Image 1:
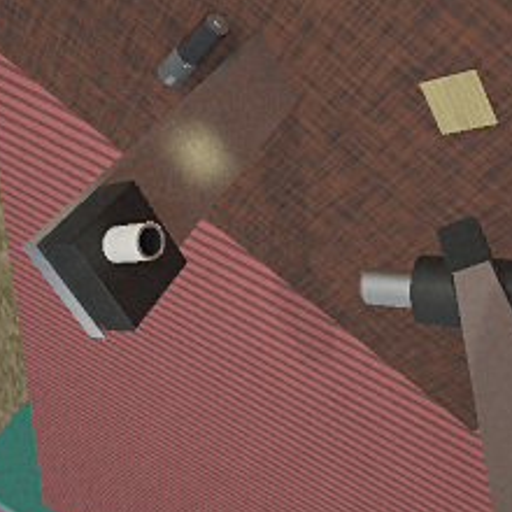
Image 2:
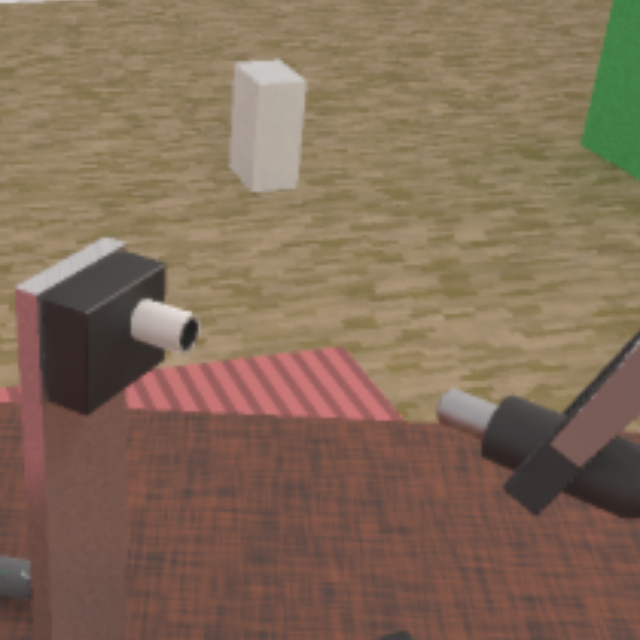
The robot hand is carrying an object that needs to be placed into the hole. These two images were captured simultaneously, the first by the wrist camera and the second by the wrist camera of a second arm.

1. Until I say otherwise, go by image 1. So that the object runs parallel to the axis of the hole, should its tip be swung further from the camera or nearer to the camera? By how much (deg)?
further, 5°
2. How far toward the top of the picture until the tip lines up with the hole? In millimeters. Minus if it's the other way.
14.6
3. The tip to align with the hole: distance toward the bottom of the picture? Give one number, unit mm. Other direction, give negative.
-14.6
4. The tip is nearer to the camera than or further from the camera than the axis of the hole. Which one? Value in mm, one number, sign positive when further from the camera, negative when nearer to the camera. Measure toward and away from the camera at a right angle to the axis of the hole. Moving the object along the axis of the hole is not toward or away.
-0.8
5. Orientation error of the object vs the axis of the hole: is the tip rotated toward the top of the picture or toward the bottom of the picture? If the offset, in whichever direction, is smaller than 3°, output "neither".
up
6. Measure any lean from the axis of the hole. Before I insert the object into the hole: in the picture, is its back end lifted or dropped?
Dropped
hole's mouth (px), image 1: (150, 241)
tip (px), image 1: (364, 284)
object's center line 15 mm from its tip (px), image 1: (426, 289)
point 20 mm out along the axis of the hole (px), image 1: (198, 236)
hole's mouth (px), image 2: (188, 334)
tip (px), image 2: (442, 403)
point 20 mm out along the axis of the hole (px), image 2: (254, 356)
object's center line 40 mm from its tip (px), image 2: (615, 475)
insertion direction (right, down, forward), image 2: [-0.81, -0.33, 0.48]
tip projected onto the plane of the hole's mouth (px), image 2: (167, 315)
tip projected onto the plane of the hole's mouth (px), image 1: (148, 291)
